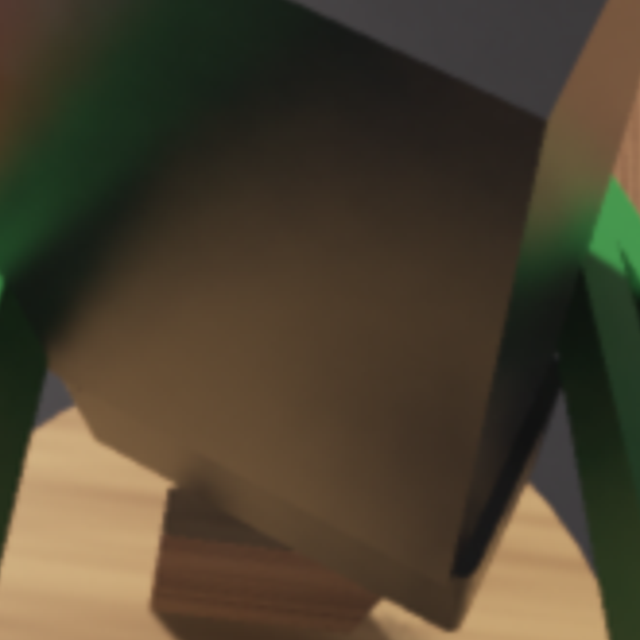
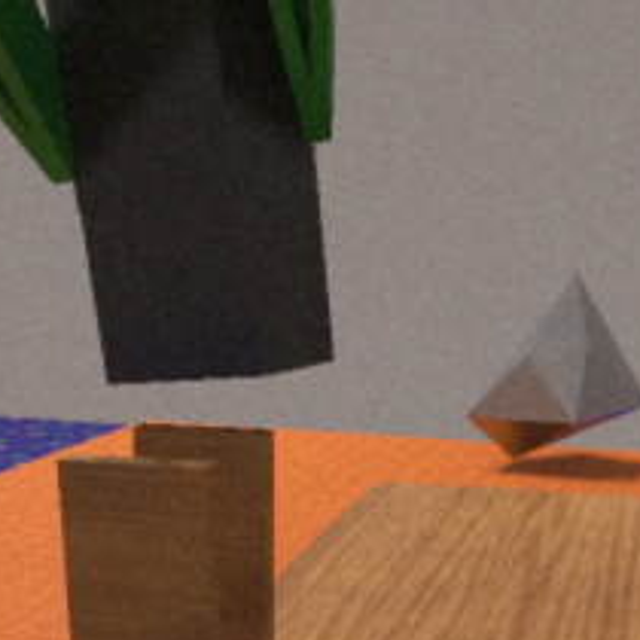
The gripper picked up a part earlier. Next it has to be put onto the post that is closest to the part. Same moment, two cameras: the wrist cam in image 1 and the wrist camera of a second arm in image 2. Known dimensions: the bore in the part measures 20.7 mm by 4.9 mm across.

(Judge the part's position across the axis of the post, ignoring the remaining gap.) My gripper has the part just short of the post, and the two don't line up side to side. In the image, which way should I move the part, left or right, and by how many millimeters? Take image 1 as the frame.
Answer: Left, 1.0 mm
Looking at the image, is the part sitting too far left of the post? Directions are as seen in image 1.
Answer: No
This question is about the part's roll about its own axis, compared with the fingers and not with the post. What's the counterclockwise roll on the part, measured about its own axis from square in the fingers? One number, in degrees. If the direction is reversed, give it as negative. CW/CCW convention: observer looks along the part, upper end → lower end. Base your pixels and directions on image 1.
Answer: -28
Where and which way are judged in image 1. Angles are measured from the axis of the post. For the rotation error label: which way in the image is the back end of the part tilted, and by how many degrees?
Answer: Left, 7°
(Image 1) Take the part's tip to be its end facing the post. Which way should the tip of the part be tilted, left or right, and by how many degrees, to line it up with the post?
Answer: Left, 7 degrees
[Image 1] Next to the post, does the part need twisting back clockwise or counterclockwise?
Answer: counterclockwise
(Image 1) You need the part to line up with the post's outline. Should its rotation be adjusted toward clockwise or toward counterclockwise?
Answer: It should be adjusted toward counterclockwise.
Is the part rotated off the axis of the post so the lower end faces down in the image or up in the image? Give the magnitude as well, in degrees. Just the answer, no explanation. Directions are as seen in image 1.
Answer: 2° down
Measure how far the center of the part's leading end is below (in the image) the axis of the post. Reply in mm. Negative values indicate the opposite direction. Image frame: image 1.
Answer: -4.9
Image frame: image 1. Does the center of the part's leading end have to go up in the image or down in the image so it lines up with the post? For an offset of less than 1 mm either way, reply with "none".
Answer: down
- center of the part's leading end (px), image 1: (313, 442)
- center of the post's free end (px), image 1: (291, 526)
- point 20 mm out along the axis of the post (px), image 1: (318, 476)
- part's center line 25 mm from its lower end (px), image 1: (304, 347)
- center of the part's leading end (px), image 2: (217, 373)
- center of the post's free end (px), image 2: (202, 428)
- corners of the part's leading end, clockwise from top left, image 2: (103, 385), (175, 371), (338, 360), (267, 377)
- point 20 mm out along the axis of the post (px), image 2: (198, 270)
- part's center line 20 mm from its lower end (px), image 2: (197, 215)
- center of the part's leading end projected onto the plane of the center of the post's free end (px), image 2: (218, 422)
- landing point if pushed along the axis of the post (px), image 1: (305, 459)
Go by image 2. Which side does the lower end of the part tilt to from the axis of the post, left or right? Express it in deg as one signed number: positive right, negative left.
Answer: 6
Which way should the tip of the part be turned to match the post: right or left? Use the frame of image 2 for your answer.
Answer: Left
